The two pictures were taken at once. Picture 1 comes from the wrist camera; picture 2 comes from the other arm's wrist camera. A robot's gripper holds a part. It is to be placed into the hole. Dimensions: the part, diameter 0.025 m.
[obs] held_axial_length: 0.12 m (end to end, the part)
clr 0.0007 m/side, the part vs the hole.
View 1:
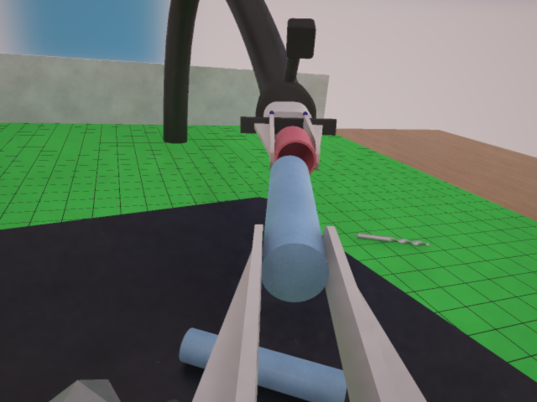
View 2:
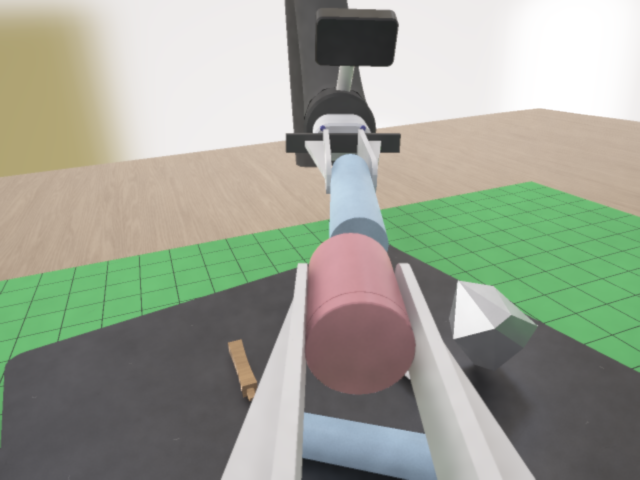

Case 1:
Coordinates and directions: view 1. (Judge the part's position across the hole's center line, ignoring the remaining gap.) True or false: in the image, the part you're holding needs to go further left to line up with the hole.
False

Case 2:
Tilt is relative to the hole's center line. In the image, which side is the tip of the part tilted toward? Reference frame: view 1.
Right

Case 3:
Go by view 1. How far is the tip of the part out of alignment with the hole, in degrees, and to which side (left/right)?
1.5 degrees, right

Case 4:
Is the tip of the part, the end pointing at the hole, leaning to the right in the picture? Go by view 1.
Yes
